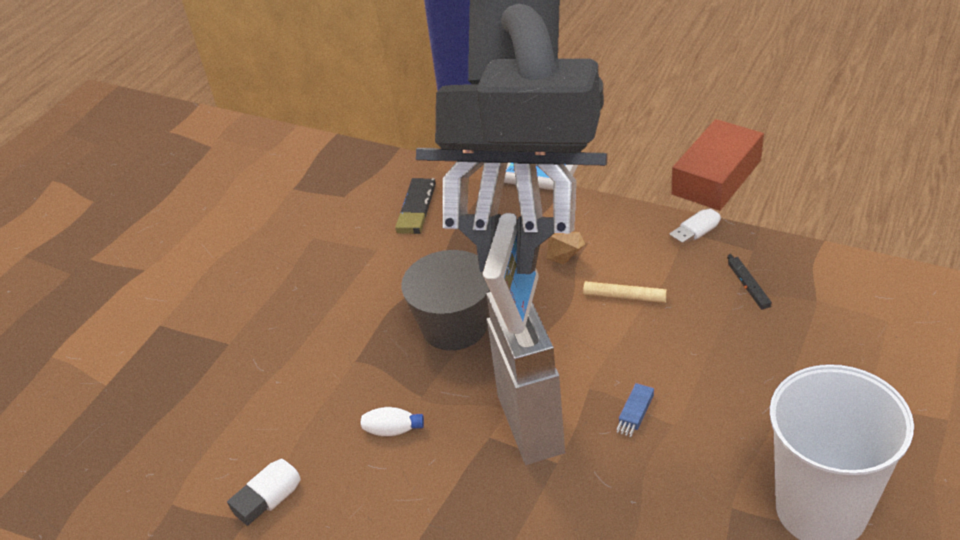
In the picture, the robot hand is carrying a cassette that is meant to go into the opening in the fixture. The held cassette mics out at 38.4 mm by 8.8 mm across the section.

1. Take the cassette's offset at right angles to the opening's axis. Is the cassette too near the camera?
No
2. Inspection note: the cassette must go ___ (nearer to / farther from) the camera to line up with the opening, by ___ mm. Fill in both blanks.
Nearer to, 3.1 mm
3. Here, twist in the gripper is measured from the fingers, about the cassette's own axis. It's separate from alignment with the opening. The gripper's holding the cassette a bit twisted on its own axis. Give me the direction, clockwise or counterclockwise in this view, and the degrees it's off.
Clockwise, 6°
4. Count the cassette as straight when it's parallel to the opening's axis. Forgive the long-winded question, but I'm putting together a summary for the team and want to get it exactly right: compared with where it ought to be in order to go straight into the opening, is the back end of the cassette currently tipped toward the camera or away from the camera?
Toward
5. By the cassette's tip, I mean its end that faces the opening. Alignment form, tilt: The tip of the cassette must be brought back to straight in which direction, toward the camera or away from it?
The tip must be brought back 11° toward the camera.
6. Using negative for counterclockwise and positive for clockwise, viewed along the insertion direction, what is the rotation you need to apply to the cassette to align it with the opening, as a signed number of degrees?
-33°
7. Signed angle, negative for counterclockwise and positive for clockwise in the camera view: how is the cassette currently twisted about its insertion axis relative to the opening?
33°
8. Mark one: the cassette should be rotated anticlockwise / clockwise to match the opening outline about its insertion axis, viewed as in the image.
anticlockwise
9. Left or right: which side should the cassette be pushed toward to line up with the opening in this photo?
left
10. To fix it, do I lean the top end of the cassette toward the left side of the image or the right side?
Right side
